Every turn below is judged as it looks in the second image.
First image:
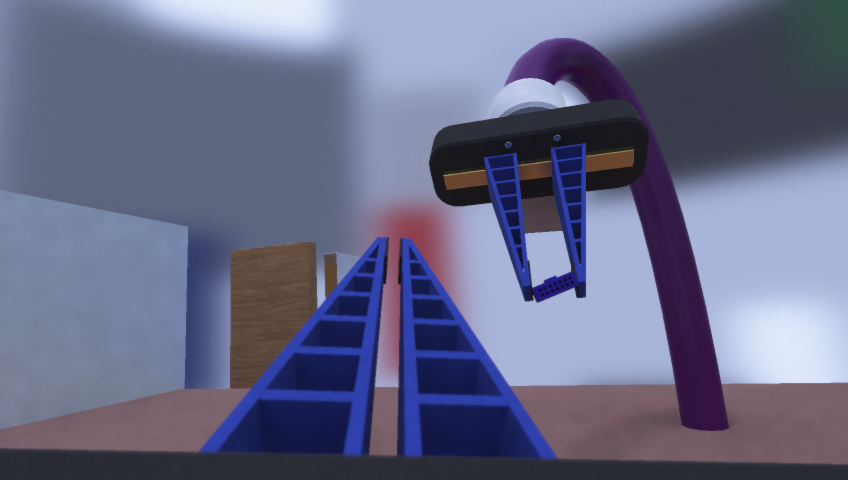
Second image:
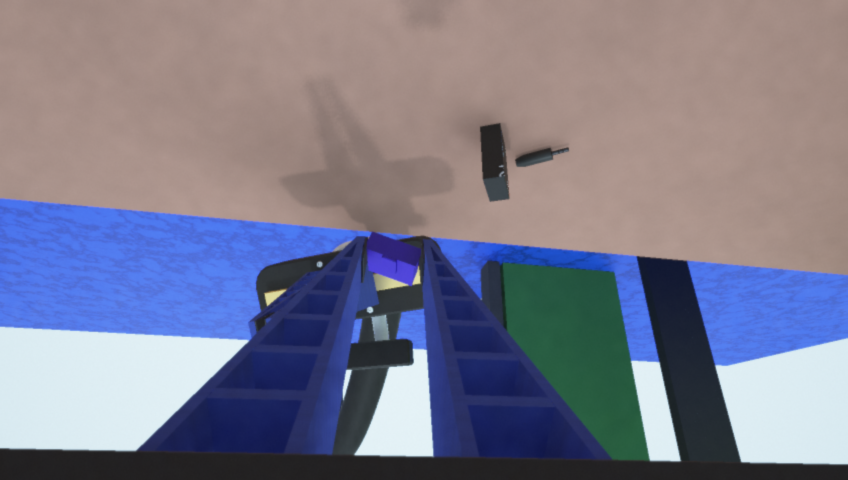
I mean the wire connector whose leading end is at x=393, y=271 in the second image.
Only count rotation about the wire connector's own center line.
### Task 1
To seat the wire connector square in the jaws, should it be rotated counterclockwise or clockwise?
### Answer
Counterclockwise
